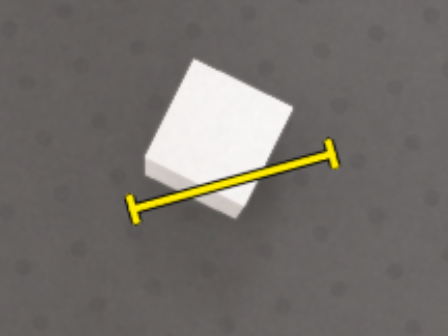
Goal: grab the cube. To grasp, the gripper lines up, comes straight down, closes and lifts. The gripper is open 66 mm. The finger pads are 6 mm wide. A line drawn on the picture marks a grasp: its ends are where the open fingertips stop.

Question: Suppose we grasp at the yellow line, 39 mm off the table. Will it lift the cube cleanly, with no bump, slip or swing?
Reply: No
